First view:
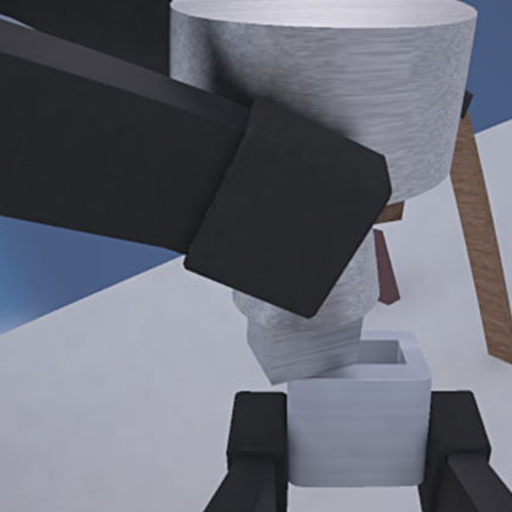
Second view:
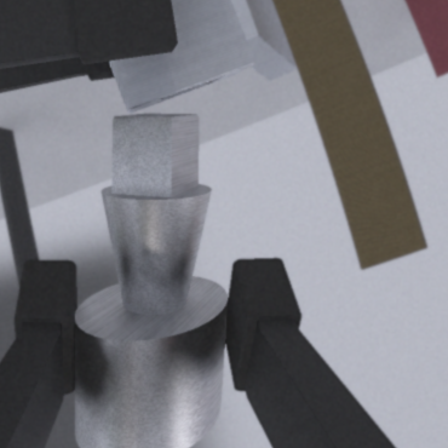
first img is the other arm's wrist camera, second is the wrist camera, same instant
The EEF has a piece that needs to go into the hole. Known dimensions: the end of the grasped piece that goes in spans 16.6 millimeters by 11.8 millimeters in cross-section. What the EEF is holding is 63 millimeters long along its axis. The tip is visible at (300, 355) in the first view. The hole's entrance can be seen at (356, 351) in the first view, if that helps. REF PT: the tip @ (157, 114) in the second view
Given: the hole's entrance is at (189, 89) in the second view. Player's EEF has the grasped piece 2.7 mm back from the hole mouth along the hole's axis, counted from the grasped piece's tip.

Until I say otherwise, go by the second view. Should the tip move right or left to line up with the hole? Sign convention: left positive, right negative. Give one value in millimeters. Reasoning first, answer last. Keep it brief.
Tip at (157, 114), hole at (189, 89)
Gap along the axis ≈ 2.7 mm
Pushed straight in, it lands at (152, 101)
Its miss has a component of 38.8 px left
Scale that way ≈ 4.9 px/mm
Offset = 38.8 / 4.9 = 7.9 mm
Answer: -7.9

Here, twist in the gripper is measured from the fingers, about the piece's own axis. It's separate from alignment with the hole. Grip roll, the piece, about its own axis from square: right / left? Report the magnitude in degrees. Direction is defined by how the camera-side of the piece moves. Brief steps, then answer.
Across its tip, its midline runs from (131, 114) to (184, 115)
Square in the fingers, that would run from (128, 114) to (186, 114)
So it's rolled about 25° left
Answer: 25° left

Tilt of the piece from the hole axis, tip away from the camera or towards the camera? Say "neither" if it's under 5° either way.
neither

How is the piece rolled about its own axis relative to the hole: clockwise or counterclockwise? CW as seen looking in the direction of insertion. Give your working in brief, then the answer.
Across its tip, its midline runs from (131, 114) to (184, 115)
Matched to the hole, that would run from (128, 114) to (186, 114)
So it's rolled about 25° counterclockwise
Answer: Counterclockwise

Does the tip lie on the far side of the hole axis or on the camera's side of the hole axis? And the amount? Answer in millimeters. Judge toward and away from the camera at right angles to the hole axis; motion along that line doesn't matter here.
11.8 mm to the camera's side

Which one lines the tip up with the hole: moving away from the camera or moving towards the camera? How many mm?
11.8 mm away

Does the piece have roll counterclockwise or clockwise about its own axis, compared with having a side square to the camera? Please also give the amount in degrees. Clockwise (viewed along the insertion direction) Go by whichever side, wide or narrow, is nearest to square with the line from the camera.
21° counterclockwise

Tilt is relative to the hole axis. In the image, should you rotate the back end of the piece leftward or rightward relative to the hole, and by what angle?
Rightward, 20°

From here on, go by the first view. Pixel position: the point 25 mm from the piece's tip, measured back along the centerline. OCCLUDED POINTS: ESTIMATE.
(311, 239)

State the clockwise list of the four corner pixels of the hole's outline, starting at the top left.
(310, 340), (398, 340), (407, 364), (310, 364)

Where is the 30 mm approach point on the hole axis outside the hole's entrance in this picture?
(360, 200)

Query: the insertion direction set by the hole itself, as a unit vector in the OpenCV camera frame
[0.00, 0.97, 0.23]

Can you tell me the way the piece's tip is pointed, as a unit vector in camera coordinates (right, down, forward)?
[-0.07, 0.83, 0.55]

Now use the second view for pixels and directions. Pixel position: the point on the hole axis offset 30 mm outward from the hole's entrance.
(237, 222)

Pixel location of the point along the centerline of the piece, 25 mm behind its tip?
(156, 240)

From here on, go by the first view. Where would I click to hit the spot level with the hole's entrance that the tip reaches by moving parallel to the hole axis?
(300, 369)

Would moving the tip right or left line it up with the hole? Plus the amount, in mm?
10.5 mm right

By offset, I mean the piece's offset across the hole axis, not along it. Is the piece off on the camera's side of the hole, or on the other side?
the camera's side
